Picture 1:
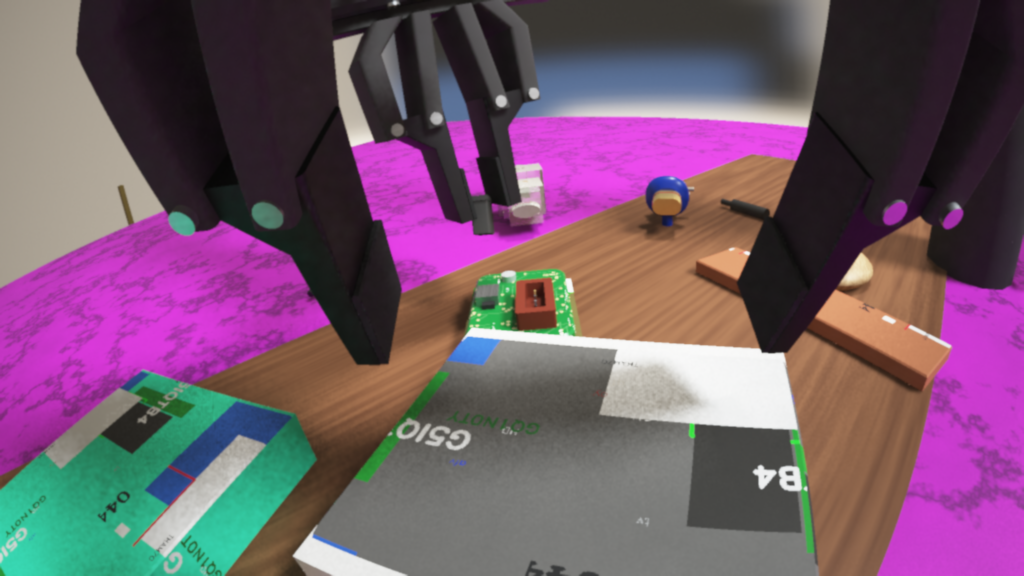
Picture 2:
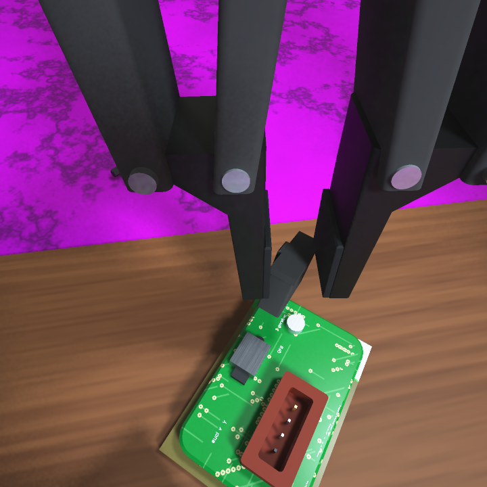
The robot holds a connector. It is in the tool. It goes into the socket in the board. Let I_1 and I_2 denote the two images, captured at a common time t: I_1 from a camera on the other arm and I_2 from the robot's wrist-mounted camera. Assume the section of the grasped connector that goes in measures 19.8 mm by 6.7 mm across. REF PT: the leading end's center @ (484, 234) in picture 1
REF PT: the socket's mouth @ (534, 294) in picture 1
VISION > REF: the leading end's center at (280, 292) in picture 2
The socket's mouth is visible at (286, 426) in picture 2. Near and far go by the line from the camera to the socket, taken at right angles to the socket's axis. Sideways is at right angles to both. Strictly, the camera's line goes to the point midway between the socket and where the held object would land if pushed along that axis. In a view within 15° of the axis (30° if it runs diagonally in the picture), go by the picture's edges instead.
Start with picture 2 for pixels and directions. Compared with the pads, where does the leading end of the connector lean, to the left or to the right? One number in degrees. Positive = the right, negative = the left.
-16
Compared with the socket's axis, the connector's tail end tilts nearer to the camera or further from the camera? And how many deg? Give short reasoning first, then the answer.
Leading end at (280, 292)
10 mm back along its center line: (291, 267)
If it were straight, that would be at (286, 275)
The difference has a component of 11.0 px further from the camera
At about 3.13 px/mm, that's 11.0 / 3.13 = 3.5 mm
Its tail end leans asin(3.5 / 10) = 20° that way, so its leading end points nearer to the camera
=> 20 degrees further
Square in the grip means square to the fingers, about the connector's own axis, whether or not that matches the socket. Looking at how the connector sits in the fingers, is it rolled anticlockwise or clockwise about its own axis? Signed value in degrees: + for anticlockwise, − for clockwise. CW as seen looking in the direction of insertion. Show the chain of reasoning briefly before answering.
Across its leading end, its midline runs from (270, 287) to (290, 298)
Square in the fingers, that would run from (269, 290) to (291, 294)
So it's rolled about 28° clockwise
=> -28
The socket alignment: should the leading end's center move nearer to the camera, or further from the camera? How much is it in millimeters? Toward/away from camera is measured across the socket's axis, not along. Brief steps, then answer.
Picture 2: leading end at (280, 292), socket at (286, 426)
Picture 1: leading end at (484, 234), socket at (534, 294)
Let g be the gap along the axis, d the offset away from picture 2's camera, and s the offset to the right in picture 2
s ≈ -18.8 mm
In picture 2 it looks 20.1 mm out along the axis: 0.21 g + 0.89 d + 0.4 s = 20.1
In picture 1 it looks 26.2 mm out along the axis: 0.9 g + 0.44 d - 0.01 s = 26.2
Solving: g = 15.5 mm, d = 27.4 mm
=> 27.4 mm nearer
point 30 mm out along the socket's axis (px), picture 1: (526, 216)
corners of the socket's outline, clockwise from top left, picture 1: (524, 283), (543, 281), (545, 306), (524, 308)
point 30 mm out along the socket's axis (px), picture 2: (311, 406)
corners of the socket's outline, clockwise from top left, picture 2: (291, 385), (314, 400), (281, 473), (256, 456)
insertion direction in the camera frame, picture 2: [-0.07, 0.57, 0.82]
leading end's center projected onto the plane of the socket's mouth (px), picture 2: (273, 314)
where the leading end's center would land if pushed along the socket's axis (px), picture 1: (489, 269)
